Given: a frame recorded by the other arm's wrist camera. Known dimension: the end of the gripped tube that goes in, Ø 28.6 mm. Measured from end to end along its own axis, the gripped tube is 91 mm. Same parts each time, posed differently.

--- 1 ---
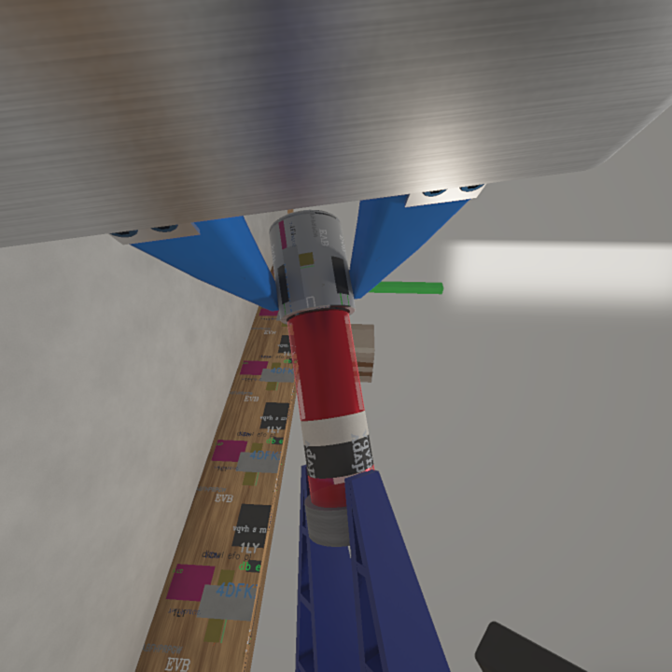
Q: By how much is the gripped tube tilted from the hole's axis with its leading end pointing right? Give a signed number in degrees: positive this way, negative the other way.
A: 0
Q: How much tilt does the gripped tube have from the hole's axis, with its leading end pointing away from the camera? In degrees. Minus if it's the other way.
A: 0

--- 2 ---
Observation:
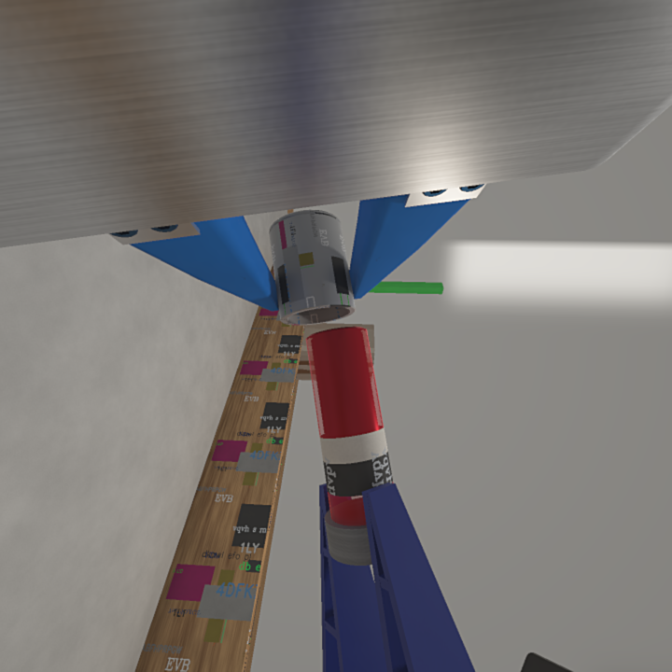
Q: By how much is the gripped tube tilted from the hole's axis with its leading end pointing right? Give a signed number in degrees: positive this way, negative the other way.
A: 0
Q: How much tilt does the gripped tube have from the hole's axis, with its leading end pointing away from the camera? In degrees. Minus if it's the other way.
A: 0

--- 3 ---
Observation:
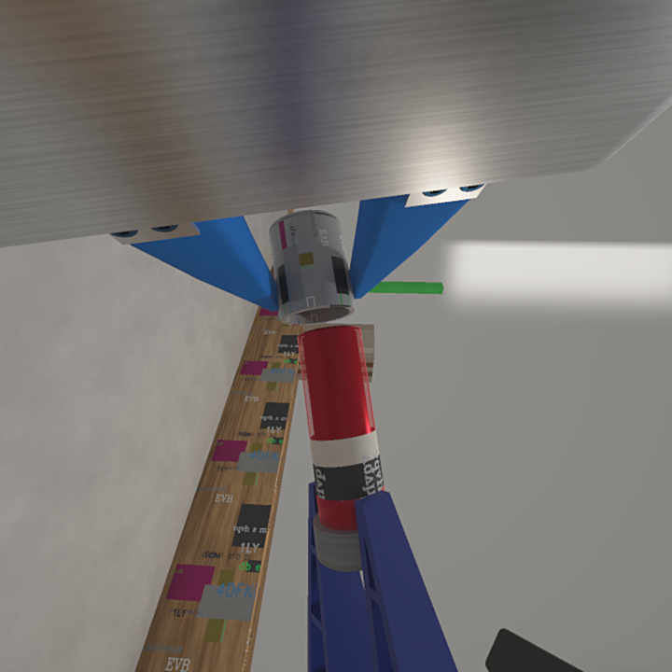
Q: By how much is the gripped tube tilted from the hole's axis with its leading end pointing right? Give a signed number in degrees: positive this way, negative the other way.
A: 1
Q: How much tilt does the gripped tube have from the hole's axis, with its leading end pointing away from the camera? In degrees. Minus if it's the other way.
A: -1
